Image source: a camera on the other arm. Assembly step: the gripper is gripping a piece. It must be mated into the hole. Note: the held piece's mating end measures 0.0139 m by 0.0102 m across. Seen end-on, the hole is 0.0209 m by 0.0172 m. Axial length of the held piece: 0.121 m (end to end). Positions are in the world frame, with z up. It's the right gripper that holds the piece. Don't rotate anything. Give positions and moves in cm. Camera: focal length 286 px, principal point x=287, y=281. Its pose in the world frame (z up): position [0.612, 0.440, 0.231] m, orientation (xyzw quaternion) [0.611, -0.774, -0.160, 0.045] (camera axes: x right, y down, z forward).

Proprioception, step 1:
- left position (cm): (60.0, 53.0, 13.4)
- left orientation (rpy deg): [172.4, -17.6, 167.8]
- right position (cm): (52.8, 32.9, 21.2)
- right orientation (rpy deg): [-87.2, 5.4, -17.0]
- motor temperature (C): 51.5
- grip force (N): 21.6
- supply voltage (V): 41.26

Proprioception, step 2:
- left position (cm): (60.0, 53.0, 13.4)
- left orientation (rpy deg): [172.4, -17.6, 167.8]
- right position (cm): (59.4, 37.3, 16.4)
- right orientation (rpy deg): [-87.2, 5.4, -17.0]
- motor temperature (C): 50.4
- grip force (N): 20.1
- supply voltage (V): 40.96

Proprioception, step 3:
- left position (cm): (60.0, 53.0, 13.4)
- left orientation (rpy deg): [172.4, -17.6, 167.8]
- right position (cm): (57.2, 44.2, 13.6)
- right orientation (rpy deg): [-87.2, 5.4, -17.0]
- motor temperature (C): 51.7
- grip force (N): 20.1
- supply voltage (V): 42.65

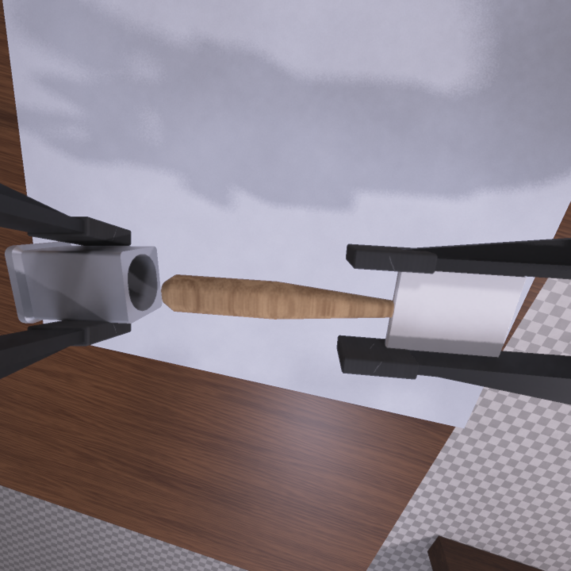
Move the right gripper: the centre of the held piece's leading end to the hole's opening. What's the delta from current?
(0.5, 0.7, 0.0)
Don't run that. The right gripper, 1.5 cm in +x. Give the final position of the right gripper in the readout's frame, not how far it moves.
(58.7, 44.2, 13.6)
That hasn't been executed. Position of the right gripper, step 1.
(52.8, 32.9, 21.2)
